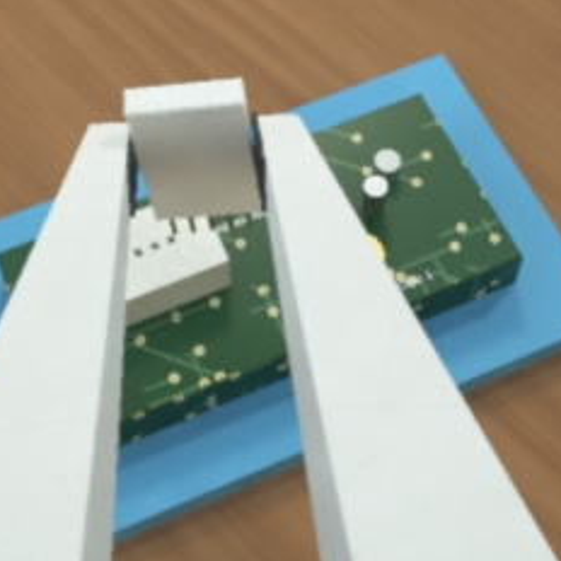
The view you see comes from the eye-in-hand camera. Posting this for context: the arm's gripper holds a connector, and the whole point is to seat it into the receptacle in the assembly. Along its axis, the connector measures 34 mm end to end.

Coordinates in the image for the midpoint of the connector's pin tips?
(212,228)
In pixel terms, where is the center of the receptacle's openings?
(138,252)
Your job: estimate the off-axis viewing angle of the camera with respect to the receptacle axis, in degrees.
28 degrees
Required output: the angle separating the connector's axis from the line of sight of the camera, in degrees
27 degrees
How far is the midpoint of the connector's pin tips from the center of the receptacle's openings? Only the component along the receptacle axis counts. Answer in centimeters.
1.07 cm
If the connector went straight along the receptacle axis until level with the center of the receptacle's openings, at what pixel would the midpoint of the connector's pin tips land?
(215,265)
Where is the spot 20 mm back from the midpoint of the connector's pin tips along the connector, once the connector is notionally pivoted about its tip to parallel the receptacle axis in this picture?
(205,149)
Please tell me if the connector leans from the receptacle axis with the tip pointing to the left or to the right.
Right
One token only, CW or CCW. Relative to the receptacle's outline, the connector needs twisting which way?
CCW
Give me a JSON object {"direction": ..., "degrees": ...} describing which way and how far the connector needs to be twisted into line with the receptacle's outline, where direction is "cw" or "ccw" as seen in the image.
{"direction": "ccw", "degrees": 20}
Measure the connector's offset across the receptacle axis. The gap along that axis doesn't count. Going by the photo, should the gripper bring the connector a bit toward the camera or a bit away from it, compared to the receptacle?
A bit away from the camera, 3.8 mm.
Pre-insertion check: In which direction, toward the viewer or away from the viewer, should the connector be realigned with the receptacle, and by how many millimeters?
Away from the viewer, 3.8 mm
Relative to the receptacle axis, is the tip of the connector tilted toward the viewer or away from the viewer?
Away
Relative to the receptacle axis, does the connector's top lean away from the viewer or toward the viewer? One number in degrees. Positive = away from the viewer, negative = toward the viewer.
-2
